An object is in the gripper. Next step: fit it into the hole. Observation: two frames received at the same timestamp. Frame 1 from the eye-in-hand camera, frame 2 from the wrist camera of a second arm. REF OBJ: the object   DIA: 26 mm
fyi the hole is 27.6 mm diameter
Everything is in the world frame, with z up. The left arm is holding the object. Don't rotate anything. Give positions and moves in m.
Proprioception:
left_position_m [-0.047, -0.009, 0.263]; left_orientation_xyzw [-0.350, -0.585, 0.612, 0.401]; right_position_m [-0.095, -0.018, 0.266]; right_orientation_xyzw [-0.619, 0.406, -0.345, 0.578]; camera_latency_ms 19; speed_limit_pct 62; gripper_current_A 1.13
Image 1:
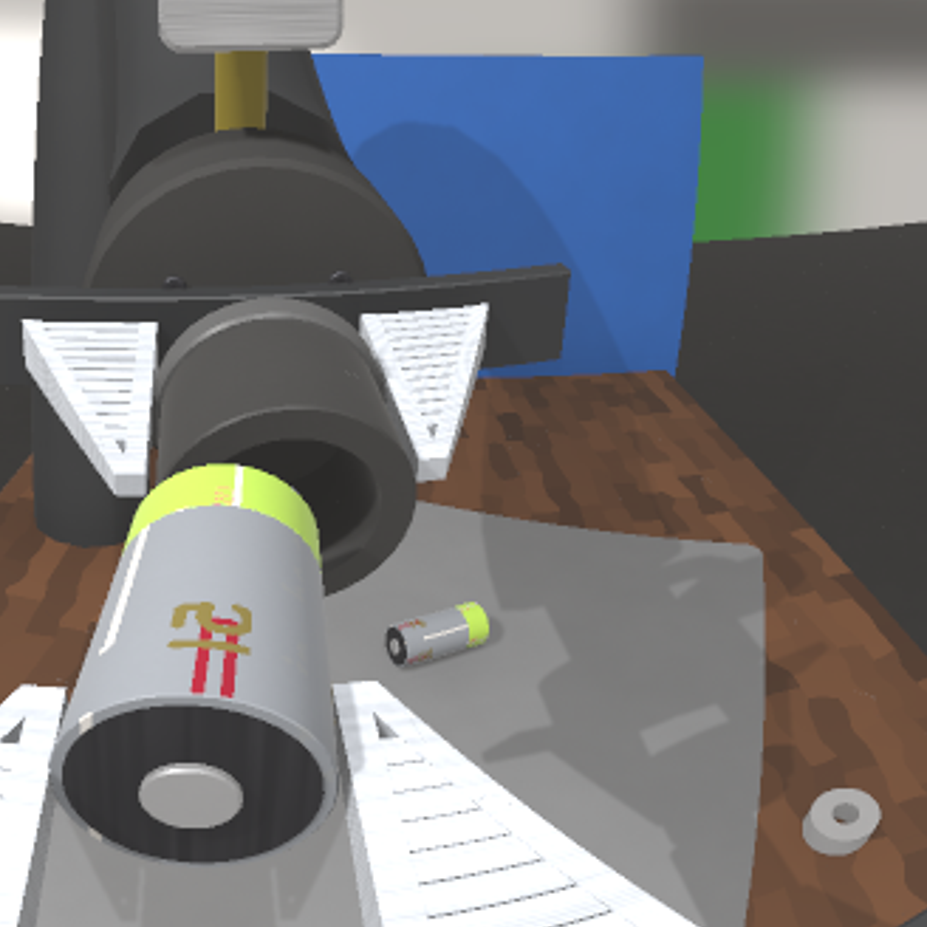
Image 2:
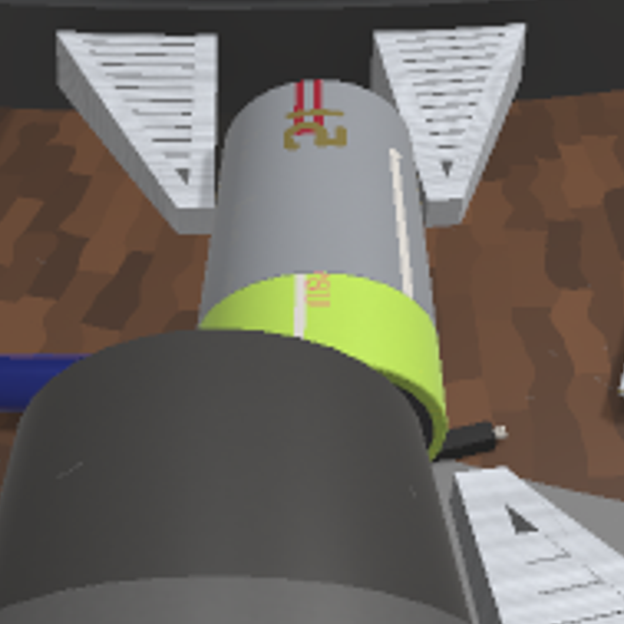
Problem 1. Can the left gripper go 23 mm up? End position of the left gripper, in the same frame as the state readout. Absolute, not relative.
[-0.047, -0.009, 0.286]
